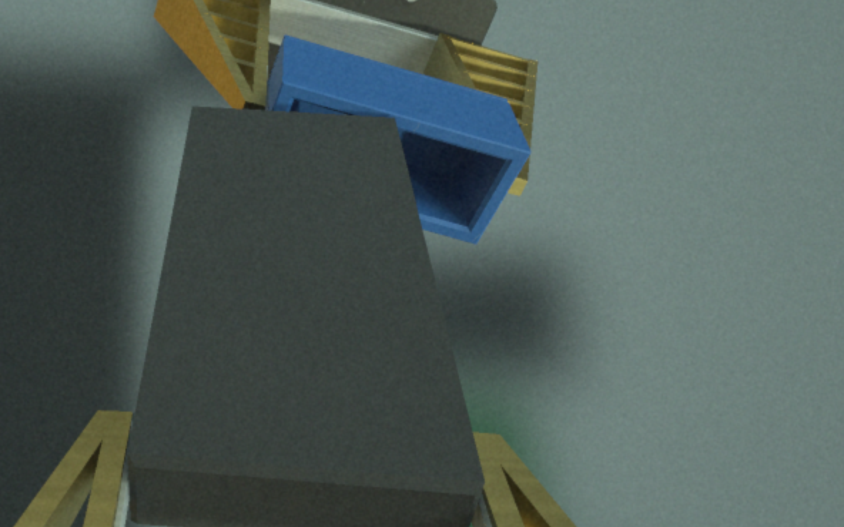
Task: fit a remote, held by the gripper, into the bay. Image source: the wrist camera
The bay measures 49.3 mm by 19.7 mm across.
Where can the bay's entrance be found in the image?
[384, 167]

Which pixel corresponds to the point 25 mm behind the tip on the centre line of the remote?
[291, 203]

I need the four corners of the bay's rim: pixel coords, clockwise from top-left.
[293, 101], [507, 162], [468, 229], [266, 173]

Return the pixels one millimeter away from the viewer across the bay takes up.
3.7

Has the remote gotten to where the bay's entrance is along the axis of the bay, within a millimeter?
Yes

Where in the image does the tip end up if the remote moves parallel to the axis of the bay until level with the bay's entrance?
[290, 135]

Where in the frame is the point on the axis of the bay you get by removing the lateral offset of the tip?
[384, 169]

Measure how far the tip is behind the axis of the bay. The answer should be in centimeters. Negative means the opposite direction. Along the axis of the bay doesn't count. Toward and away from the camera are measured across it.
-1.03

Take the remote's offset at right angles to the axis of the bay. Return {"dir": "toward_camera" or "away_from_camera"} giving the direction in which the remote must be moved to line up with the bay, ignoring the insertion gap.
{"dir": "away_from_camera"}

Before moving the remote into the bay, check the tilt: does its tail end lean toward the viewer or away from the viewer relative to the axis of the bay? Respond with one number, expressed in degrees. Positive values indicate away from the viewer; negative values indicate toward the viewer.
0

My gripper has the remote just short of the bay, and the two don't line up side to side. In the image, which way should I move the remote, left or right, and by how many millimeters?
Right, 20.3 mm

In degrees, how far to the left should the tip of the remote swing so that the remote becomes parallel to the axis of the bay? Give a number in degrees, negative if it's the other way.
-1

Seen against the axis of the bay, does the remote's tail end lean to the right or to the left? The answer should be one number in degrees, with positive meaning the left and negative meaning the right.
-1

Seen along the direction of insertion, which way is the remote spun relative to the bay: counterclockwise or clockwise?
It's spun counterclockwise.

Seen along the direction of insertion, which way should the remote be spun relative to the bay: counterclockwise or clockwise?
It should be spun clockwise.

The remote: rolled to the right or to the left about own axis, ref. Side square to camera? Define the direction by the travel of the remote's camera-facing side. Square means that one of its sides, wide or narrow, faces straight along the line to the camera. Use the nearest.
Right
